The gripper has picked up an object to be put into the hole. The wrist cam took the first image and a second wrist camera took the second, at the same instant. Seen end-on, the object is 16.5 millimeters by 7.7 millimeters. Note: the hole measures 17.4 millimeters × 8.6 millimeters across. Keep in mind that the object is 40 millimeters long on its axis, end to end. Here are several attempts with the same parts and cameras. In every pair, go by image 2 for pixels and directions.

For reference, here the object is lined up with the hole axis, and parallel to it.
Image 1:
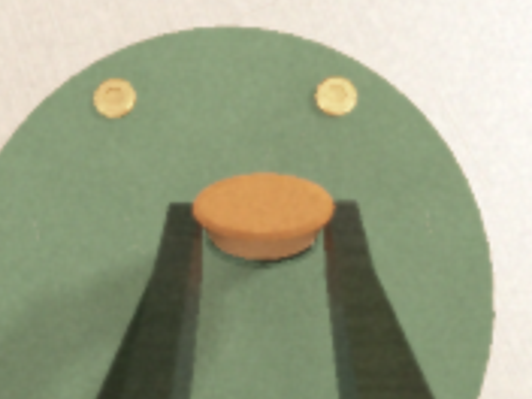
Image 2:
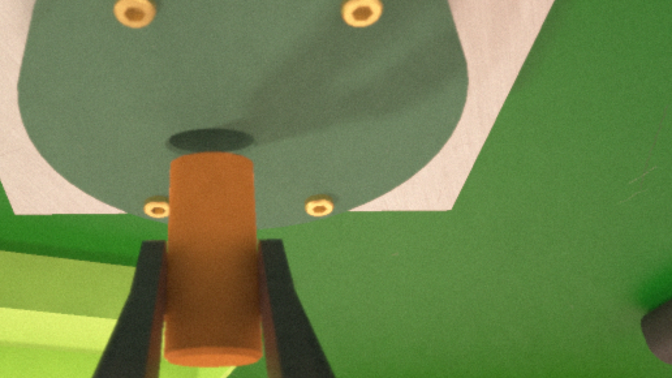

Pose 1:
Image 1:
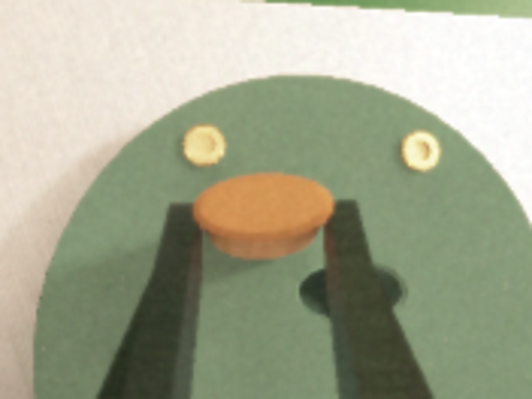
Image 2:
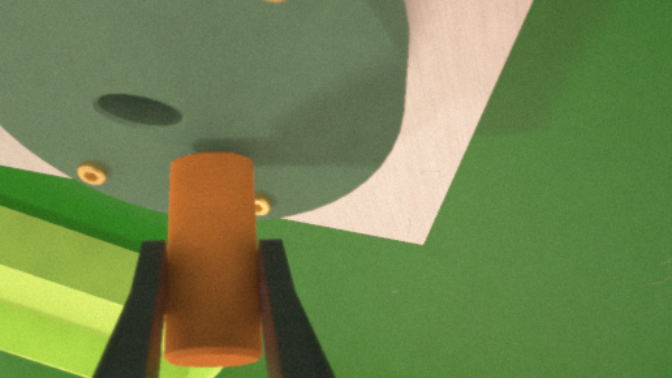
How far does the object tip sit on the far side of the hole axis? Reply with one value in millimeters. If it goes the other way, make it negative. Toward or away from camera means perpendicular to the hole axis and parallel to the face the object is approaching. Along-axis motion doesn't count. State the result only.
5
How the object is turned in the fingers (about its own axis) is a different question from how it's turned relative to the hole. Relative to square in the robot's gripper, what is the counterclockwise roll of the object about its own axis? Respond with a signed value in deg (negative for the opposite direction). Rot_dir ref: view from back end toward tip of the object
2
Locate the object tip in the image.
[211, 160]
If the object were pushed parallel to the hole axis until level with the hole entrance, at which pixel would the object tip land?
[213, 153]
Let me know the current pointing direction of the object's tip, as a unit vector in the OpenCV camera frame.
[-0.02, -0.78, 0.62]

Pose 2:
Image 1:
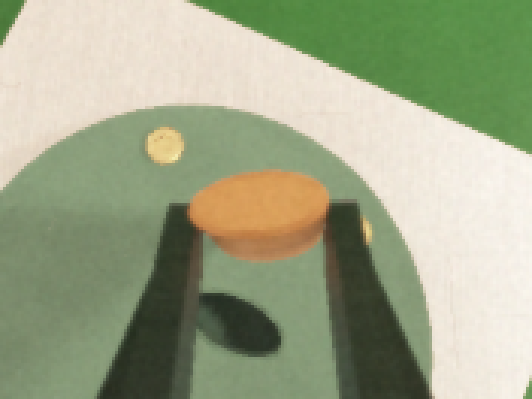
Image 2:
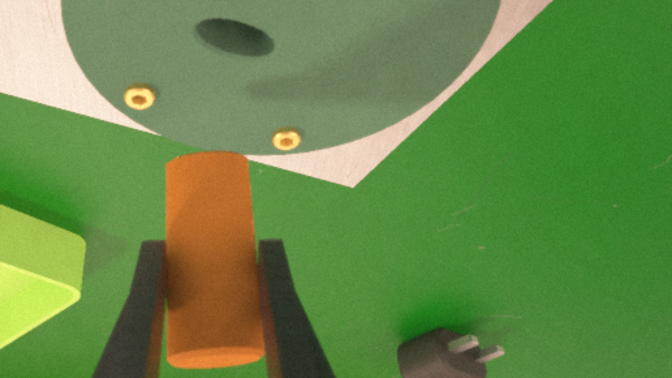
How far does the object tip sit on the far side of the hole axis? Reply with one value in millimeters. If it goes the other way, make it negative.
14
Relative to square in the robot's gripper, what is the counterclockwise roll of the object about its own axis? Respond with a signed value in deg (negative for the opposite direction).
5
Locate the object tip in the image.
[206, 159]
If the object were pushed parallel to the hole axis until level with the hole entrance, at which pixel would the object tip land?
[205, 87]
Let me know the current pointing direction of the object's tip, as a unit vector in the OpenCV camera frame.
[-0.06, -0.79, 0.61]

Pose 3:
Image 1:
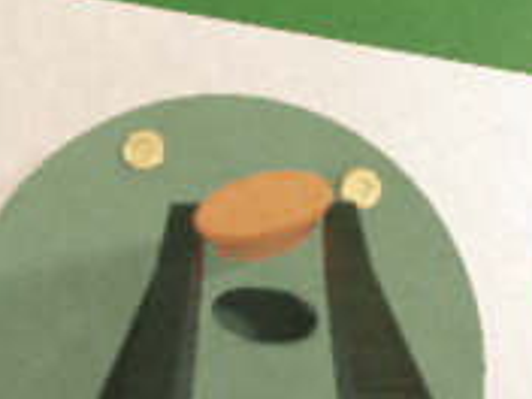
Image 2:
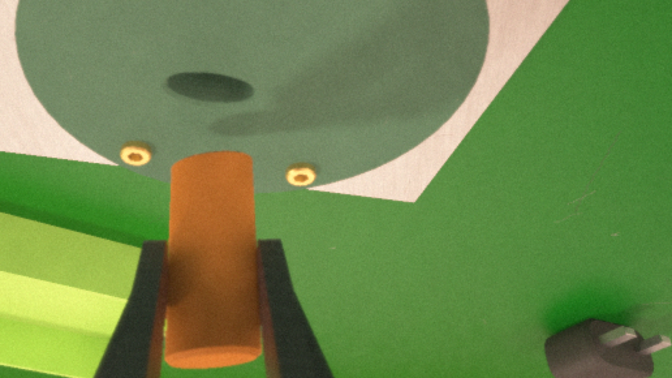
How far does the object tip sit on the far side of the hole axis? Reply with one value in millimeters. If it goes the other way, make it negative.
12
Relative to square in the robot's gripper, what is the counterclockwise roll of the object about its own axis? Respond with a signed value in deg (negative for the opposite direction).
13
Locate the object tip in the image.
[211, 160]
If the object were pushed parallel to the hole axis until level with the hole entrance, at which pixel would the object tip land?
[212, 128]
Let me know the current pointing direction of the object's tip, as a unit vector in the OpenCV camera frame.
[-0.02, -0.78, 0.62]

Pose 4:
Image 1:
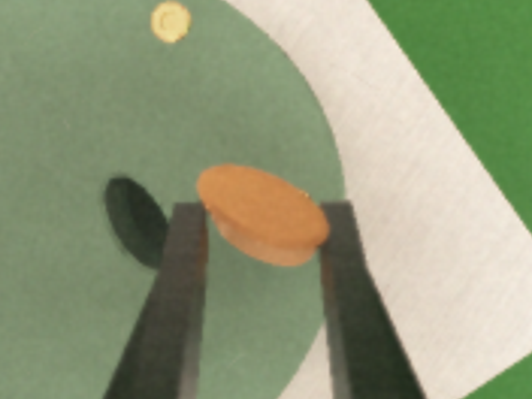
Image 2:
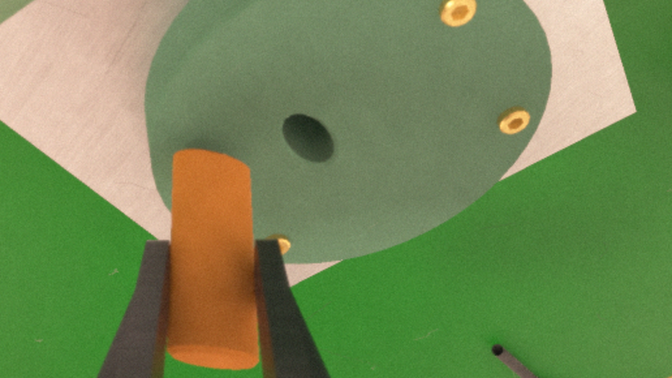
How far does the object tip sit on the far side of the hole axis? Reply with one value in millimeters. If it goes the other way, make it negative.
-6
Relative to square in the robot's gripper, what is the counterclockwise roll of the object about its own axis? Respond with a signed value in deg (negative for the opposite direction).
-25
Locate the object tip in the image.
[212, 160]
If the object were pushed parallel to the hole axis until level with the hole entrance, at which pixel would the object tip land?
[209, 148]
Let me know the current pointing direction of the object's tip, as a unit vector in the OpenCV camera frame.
[-0.02, -0.78, 0.62]
